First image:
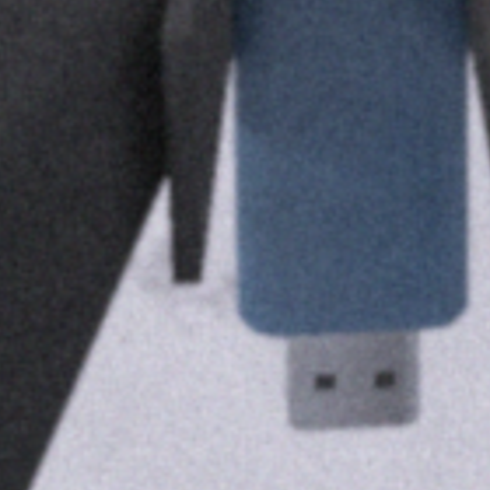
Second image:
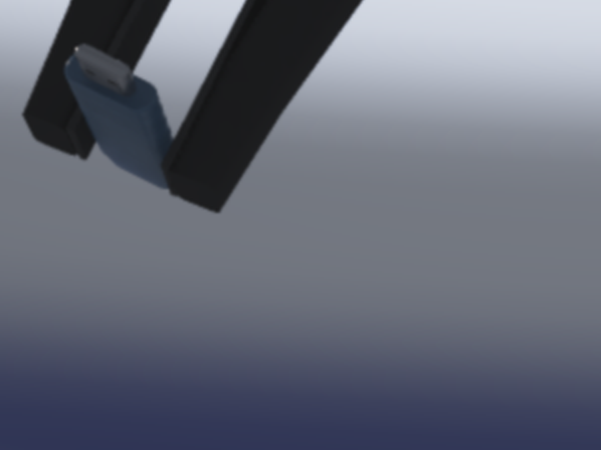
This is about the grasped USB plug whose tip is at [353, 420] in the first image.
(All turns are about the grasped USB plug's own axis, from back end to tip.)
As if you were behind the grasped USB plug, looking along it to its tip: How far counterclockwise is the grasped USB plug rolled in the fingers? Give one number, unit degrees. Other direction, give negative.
+5
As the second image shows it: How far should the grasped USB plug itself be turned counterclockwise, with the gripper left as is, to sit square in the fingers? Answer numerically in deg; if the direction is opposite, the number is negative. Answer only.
+5
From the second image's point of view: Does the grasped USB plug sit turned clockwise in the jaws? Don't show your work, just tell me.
yes
